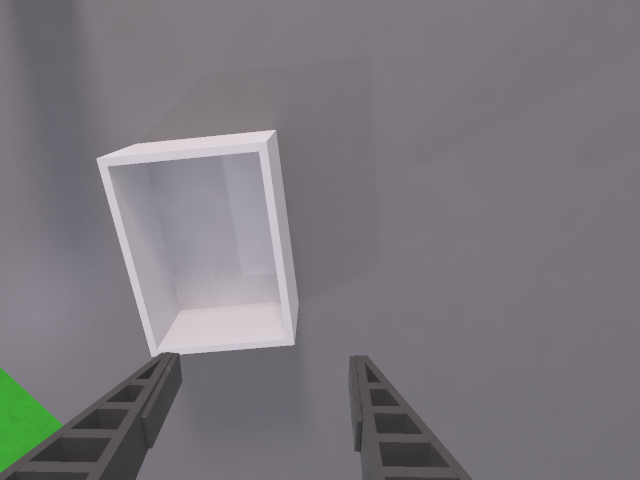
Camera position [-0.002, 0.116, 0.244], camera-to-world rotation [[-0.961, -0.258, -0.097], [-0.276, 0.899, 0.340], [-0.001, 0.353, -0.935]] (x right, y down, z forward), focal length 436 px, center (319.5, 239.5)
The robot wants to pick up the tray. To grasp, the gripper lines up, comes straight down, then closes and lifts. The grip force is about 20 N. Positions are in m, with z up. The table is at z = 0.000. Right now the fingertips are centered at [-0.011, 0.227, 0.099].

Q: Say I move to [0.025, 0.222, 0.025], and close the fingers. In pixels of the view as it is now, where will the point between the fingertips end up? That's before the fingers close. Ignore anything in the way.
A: [220, 260]

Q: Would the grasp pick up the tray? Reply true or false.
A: false

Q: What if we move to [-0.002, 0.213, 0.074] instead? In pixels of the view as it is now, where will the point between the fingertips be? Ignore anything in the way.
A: [259, 302]

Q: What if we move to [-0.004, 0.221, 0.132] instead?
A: [237, 413]

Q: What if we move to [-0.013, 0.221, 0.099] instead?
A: [274, 357]

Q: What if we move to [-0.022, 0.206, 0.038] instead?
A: [309, 265]
